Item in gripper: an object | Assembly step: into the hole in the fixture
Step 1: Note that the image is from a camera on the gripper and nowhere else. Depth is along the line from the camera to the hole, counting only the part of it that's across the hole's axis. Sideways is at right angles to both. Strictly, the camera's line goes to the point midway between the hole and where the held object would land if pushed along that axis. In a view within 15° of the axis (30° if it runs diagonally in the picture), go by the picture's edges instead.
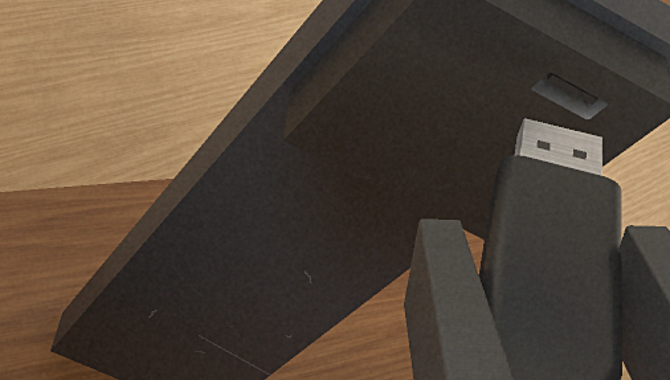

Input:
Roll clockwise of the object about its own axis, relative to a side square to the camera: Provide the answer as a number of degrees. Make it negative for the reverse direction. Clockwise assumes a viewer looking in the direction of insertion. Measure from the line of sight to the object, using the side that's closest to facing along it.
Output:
12

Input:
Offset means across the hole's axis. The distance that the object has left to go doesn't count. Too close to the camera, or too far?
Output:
Too close.

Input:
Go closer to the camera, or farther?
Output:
Farther.

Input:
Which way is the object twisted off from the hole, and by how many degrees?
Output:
Counterclockwise, 26°

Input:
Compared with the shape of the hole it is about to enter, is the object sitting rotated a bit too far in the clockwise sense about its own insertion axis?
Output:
No

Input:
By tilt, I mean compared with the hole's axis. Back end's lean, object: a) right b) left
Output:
b

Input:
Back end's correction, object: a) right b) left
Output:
a

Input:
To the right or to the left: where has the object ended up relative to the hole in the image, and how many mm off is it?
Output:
To the left, 2.6 mm

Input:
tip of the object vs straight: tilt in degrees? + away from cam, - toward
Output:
+9°
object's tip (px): (559, 137)
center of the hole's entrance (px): (569, 96)
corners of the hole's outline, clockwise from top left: (530, 89), (550, 71), (609, 103), (588, 120)
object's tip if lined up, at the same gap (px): (579, 153)
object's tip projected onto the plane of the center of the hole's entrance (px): (550, 81)
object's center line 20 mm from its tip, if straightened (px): (574, 238)
